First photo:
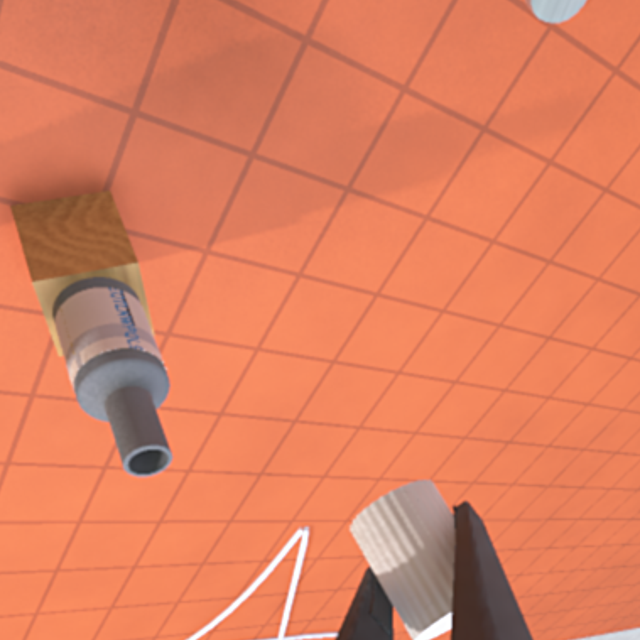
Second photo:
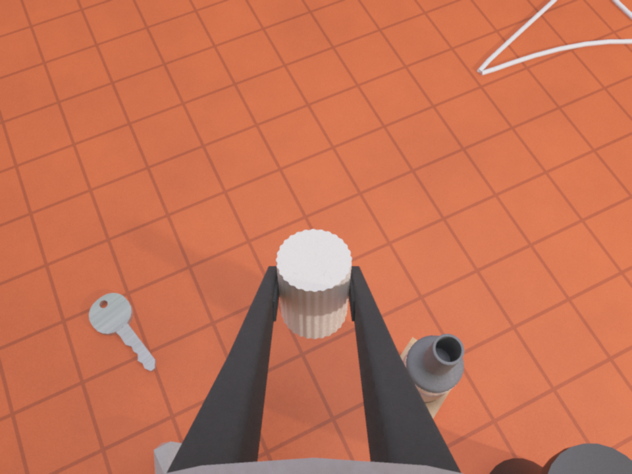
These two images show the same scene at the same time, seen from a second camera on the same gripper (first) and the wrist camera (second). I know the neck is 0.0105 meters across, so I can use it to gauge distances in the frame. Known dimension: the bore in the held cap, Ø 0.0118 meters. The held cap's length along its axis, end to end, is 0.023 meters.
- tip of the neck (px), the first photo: (148, 462)
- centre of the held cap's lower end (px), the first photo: (392, 507)
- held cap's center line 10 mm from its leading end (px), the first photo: (420, 554)
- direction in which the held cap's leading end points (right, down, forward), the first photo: [-0.50, -0.82, 0.28]
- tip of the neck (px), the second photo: (448, 349)
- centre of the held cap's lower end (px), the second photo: (314, 309)
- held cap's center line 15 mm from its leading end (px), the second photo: (314, 277)
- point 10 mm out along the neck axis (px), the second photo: (455, 341)
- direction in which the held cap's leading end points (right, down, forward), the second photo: [0.00, 0.60, 0.80]
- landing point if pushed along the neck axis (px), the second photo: (314, 349)
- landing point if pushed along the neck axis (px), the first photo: (305, 338)
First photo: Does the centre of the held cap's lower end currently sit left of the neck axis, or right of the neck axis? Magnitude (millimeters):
40.0 mm right
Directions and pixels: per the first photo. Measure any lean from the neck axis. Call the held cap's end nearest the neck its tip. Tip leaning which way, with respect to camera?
Toward the camera.
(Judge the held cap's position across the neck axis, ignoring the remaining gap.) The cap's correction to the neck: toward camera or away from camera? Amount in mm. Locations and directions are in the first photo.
Away from camera, 19.3 mm.
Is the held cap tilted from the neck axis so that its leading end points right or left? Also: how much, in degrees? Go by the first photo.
5° left
